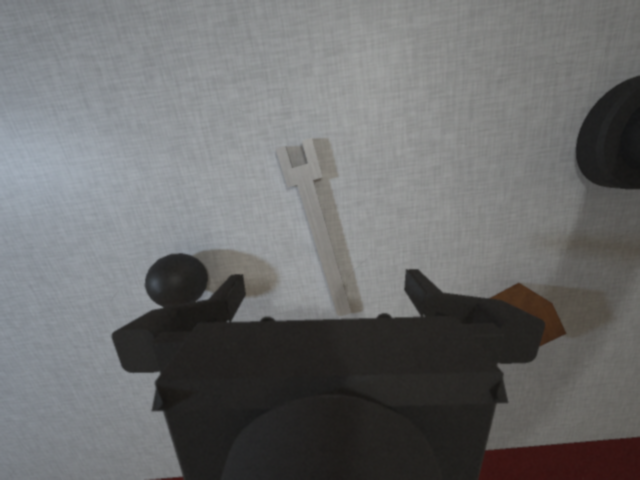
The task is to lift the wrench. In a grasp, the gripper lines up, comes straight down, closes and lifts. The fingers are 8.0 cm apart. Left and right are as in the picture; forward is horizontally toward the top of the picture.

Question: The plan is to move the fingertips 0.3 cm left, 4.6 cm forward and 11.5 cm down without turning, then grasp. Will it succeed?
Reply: Yes.

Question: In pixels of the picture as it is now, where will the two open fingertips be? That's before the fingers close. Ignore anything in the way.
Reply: (273, 175) and (364, 172)
